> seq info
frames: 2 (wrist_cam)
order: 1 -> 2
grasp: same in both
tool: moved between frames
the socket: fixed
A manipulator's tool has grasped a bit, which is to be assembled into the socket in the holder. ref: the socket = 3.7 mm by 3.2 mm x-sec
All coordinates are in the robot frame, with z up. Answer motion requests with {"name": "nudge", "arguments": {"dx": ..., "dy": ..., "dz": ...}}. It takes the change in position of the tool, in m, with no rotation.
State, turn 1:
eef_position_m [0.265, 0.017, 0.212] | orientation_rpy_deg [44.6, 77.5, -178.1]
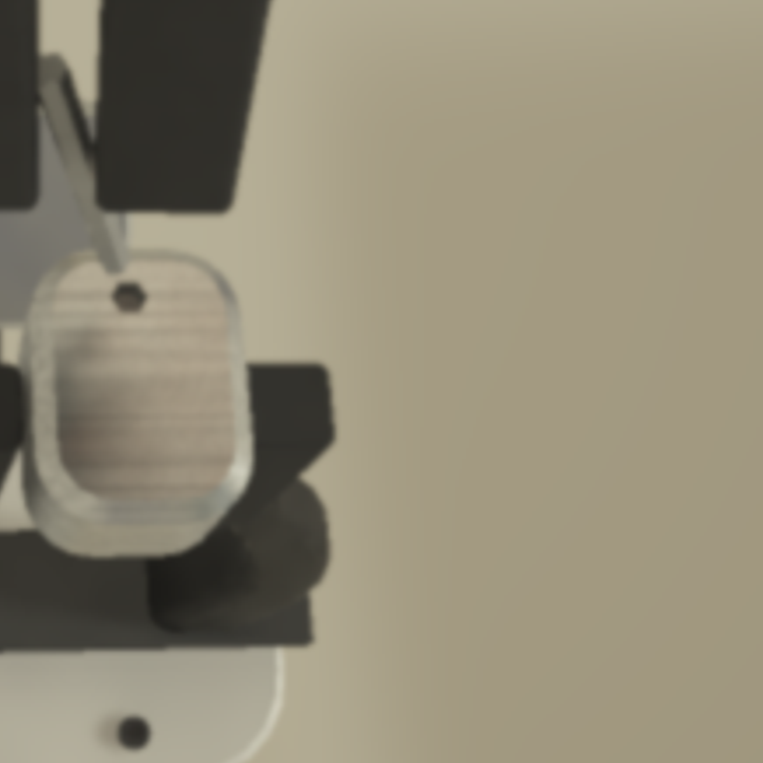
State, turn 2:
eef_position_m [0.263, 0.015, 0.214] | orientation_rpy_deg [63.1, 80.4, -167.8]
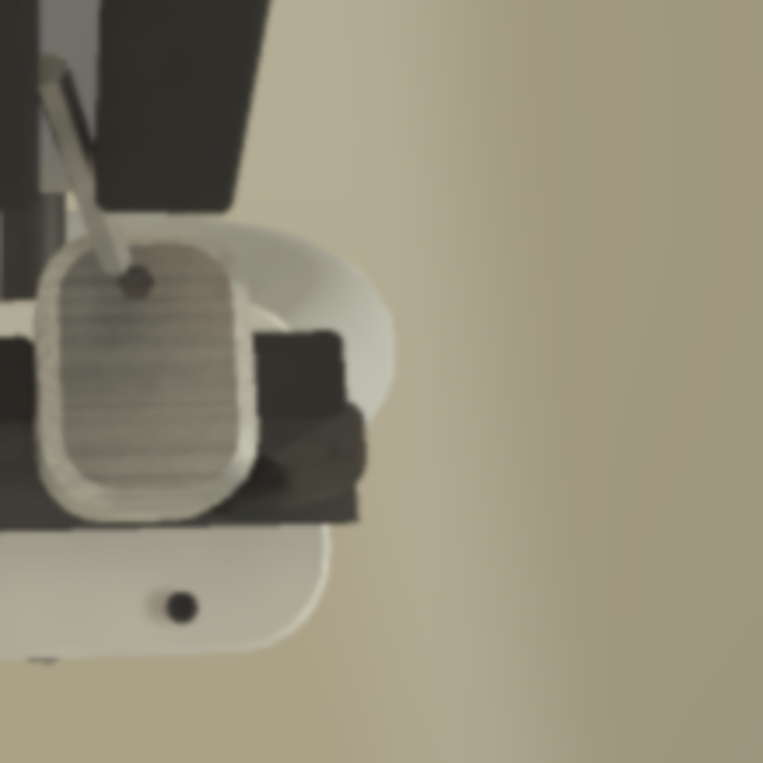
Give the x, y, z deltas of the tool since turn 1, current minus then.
[-0.002, -0.002, 0.002]
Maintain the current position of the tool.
{"name": "nudge", "arguments": {"dx": 0.000, "dy": 0.000, "dz": 0.000}}
